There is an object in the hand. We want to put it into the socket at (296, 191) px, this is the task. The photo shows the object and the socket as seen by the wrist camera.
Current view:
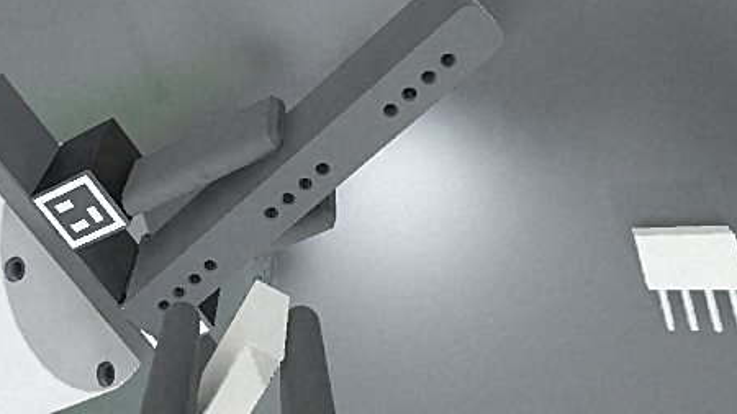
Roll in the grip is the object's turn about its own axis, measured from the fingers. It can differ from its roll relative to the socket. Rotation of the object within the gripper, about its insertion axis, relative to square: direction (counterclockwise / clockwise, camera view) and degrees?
clockwise, 24°
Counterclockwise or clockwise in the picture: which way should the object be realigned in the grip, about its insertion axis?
counterclockwise
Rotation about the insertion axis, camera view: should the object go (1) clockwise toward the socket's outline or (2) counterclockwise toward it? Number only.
1
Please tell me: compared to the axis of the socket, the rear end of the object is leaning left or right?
Left
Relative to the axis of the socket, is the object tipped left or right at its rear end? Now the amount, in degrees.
5 degrees left
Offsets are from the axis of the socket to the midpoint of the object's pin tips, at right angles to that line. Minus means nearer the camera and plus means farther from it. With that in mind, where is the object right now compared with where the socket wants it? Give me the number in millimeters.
+8.9 mm
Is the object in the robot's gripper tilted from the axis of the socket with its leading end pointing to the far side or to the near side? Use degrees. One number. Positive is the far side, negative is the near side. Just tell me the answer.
+5
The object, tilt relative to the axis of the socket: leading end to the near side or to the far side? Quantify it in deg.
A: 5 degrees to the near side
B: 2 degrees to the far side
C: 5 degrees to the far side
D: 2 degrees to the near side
C
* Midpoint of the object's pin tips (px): (252, 290)
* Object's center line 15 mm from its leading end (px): (241, 355)
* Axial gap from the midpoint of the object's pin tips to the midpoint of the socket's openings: 16.6 mm
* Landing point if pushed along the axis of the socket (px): (255, 227)
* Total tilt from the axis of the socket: 7 degrees
